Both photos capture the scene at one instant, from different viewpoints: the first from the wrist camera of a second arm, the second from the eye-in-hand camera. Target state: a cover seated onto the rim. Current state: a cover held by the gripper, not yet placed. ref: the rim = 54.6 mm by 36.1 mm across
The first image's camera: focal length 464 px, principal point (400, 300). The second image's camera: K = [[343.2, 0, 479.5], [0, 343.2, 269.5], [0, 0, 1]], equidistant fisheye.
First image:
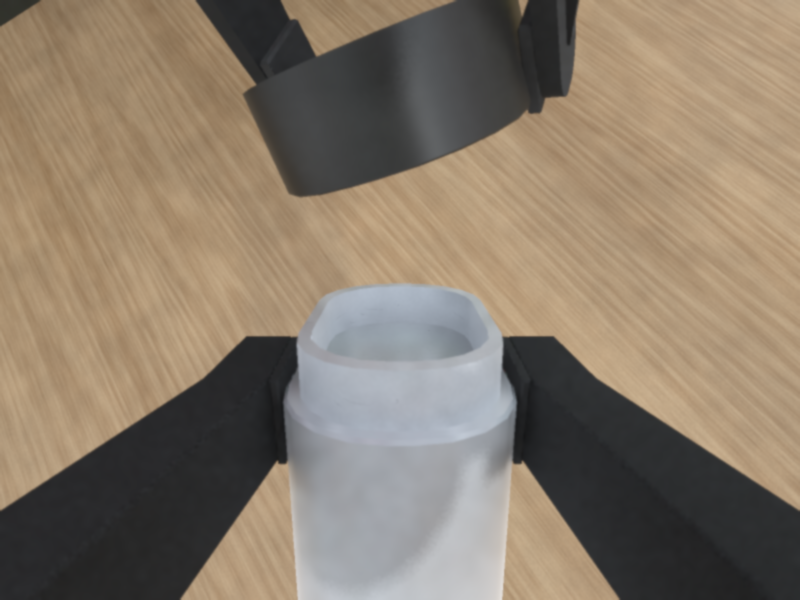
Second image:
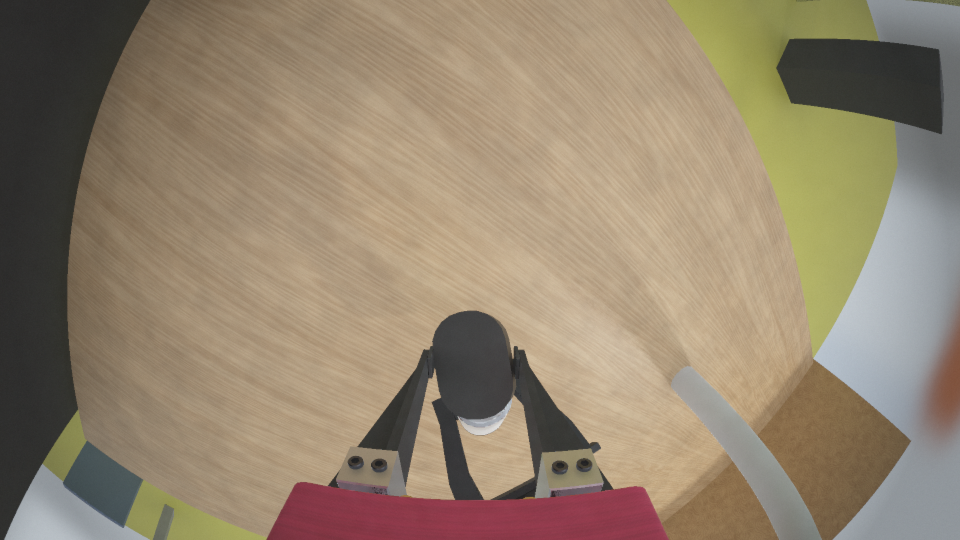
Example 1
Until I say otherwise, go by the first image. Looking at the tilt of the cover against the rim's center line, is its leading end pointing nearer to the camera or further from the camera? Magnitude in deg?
further, 12 degrees

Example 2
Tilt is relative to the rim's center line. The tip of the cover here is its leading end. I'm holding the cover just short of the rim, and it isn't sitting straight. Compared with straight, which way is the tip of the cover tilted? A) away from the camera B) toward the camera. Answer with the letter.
A

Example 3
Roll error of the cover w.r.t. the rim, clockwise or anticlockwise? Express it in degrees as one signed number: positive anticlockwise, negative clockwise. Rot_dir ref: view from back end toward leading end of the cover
-19

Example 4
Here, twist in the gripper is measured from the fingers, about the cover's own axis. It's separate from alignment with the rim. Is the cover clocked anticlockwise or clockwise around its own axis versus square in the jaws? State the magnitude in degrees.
anticlockwise, 10 degrees

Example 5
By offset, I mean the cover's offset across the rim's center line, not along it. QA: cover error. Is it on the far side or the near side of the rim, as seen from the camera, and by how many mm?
Far side, 2.5 mm

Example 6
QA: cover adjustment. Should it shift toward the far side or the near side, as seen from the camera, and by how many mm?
Near side, 2.5 mm

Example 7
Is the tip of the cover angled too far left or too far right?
Too far right

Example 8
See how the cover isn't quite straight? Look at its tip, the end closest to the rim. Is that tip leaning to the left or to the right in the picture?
Right
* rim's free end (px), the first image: (399, 314)
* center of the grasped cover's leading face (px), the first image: (419, 133)
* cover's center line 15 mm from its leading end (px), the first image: (392, 46)
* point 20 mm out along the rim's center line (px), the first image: (399, 213)
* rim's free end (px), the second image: (475, 382)
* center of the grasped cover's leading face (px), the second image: (477, 363)
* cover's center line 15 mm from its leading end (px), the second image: (471, 365)
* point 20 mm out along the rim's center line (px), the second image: (474, 376)
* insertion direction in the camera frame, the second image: [0.00, 0.52, 0.85]
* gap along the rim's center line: 34.6 mm
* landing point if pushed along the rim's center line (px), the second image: (478, 377)
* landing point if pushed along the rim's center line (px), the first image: (417, 311)
